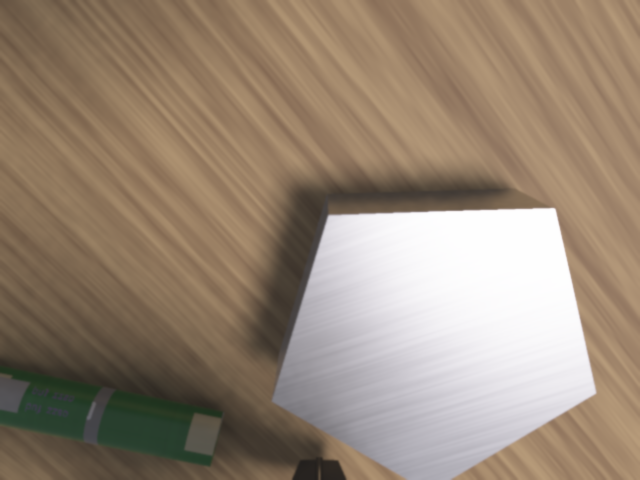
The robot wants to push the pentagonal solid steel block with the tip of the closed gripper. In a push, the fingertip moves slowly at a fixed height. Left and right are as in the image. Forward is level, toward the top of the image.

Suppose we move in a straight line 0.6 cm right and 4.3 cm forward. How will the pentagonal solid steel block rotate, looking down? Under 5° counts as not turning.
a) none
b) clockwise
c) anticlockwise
b

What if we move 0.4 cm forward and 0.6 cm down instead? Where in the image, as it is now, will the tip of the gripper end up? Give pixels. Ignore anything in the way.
(319, 449)
